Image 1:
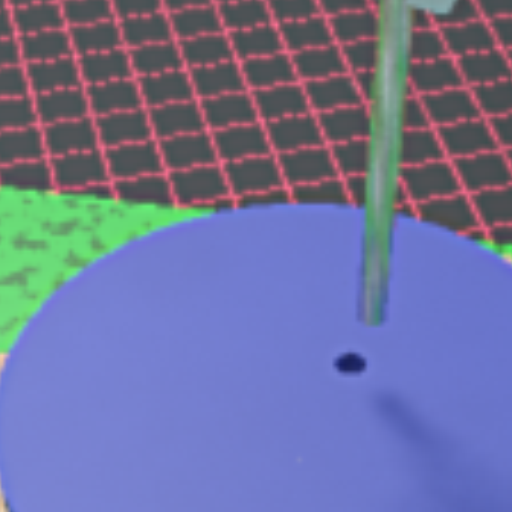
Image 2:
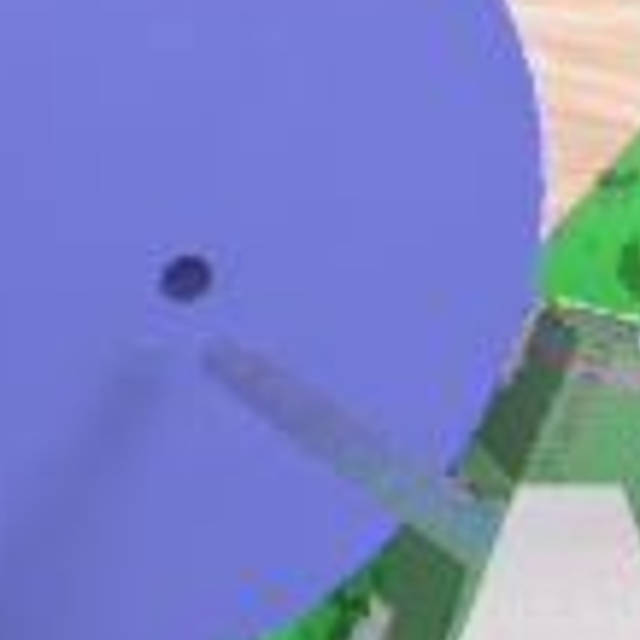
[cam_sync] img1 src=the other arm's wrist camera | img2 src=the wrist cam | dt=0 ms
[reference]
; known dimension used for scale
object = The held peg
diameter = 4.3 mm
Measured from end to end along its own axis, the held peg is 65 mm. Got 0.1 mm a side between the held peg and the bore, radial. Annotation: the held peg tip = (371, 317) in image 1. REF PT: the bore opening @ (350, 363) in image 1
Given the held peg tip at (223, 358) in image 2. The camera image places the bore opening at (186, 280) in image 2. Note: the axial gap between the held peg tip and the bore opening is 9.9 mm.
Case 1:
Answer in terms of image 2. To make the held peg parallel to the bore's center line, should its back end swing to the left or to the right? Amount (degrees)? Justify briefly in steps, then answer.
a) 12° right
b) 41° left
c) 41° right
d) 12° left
Tip at (223, 358)
30 mm back along its center line: (419, 494)
If it were straight, that would be at (343, 536)
The difference has a component of 82.3 px to the right
At about 13.43 px/mm, that's 82.3 / 13.43 = 6.1 mm
Its back end leans asin(6.1 / 30) = 12° that way, so its tip points to the left
Answer: d
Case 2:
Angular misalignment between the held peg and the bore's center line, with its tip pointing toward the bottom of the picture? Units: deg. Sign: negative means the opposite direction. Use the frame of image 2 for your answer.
+3
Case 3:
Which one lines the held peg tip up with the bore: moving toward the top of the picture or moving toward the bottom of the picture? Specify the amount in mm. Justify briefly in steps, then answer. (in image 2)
Tip at (223, 358), bore at (186, 280)
Gap along the axis ≈ 9.9 mm
Pushed straight in, it lands at (191, 310)
Its miss has a component of 30.1 px toward the bottom of the picture
Scale that way ≈ 10.28 px/mm
Offset = 30.1 / 10.28 = 2.9 mm
Answer: up, 2.9 mm
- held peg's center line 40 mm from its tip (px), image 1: (394, 33)
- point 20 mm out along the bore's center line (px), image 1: (353, 256)
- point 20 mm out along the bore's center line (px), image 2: (254, 380)
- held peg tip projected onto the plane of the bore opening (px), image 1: (369, 368)
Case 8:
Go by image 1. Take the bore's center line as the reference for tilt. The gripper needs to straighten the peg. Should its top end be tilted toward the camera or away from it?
toward
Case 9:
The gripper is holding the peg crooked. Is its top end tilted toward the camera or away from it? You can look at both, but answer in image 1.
away
